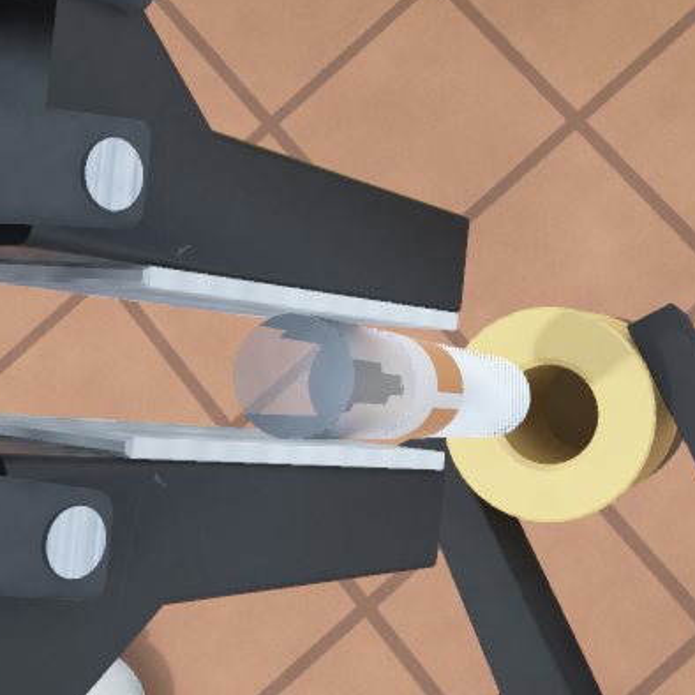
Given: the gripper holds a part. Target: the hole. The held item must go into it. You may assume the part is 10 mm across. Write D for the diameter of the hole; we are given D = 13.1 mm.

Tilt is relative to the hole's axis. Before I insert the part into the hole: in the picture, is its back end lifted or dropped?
Lifted

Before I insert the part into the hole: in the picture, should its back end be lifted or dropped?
Dropped

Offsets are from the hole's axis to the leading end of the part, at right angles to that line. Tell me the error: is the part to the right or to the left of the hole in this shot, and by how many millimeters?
To the left, 5.2 millimeters

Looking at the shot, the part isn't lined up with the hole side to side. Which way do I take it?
Right

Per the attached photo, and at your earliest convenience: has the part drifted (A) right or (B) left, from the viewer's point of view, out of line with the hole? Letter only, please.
B

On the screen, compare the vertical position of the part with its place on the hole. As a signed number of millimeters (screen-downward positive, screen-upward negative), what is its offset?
-2.6 mm

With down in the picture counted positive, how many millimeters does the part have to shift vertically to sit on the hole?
2.6 mm
